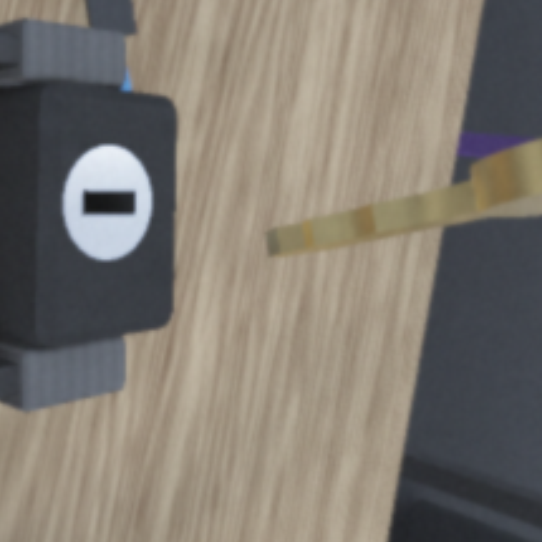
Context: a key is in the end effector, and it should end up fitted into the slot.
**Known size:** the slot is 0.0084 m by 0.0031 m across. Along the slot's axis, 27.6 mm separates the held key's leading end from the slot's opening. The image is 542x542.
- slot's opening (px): (109, 202)
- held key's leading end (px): (274, 244)
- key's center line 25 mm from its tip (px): (521, 189)
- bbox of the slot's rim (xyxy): [81, 189, 135, 216]
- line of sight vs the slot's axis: 41°
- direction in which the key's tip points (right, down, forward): [-0.76, 0.22, 0.61]
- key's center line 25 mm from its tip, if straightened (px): (527, 262)
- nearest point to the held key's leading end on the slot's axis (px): (292, 209)
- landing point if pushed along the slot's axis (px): (90, 231)

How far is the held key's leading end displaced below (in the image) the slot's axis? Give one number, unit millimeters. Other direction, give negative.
3.6

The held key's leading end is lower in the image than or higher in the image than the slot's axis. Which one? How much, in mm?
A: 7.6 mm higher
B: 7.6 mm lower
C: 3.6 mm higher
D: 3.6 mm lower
D

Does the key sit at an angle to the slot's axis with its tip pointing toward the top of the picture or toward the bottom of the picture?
down

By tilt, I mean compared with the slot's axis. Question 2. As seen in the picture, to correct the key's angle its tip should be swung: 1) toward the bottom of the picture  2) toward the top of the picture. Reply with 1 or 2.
2

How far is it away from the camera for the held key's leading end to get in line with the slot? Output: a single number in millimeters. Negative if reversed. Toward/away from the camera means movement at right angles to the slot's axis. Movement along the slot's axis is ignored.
2.7

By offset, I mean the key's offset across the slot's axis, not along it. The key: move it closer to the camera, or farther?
Farther
